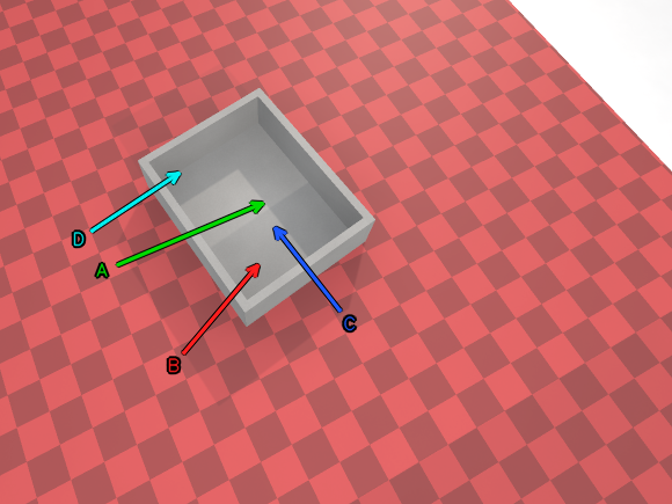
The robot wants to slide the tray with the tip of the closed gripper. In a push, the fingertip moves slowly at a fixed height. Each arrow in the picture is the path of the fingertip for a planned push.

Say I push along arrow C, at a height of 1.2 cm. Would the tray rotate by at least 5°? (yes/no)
no
